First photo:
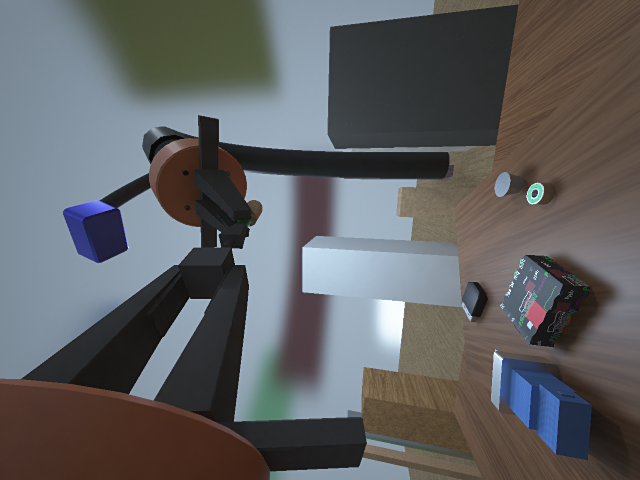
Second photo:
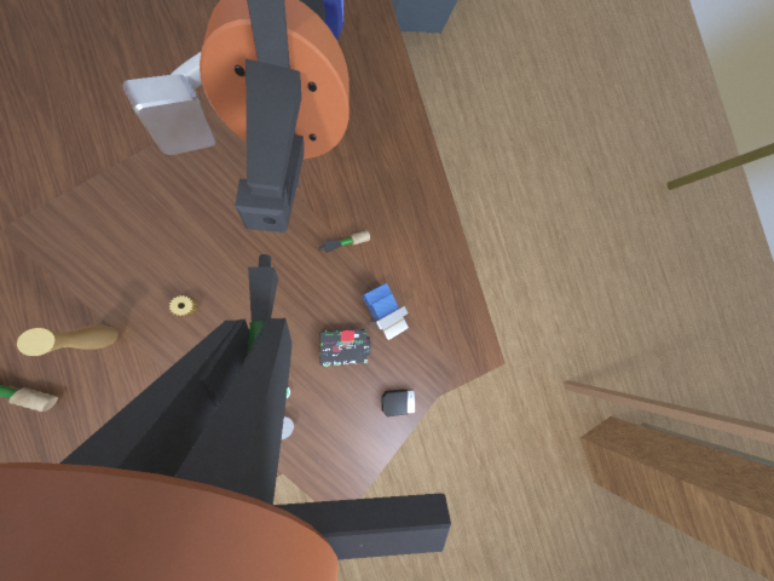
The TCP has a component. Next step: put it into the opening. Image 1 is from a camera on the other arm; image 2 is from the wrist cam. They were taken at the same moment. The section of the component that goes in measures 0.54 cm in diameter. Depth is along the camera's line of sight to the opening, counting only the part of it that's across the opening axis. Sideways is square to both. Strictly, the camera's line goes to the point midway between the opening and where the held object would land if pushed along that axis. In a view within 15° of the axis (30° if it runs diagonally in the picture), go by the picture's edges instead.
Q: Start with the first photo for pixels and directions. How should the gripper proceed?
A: It's lined up and straight, so guide it straight in.
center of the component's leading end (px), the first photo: (226, 248)
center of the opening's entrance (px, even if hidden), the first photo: (214, 267)
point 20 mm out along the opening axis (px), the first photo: (226, 248)
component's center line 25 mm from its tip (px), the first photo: (238, 231)
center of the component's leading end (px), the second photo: (265, 256)
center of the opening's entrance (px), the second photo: (269, 220)
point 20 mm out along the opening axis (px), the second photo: (265, 256)
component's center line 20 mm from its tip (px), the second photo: (262, 296)
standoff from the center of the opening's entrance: 20.1 mm
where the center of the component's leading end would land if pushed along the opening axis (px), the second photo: (269, 220)
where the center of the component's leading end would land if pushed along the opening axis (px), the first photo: (214, 266)
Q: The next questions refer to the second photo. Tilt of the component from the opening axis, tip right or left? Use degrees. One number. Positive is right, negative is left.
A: -2
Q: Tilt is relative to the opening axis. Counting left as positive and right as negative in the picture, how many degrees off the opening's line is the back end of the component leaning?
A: -2°
